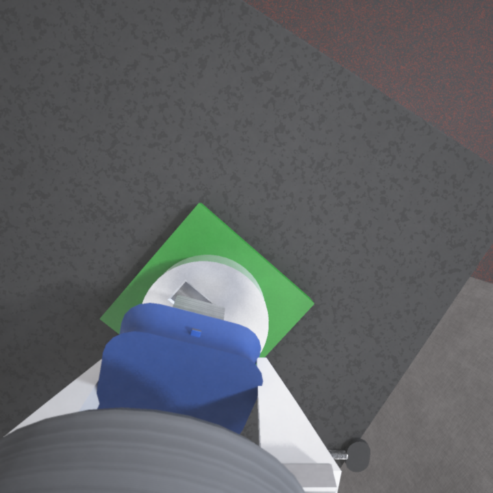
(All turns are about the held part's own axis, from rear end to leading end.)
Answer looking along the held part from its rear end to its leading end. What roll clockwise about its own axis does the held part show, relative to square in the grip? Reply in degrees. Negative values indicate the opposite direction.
18
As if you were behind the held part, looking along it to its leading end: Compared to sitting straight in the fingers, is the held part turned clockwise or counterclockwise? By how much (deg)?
clockwise, 18°
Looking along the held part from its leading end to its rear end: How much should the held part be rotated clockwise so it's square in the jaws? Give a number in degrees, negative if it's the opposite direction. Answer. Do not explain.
18
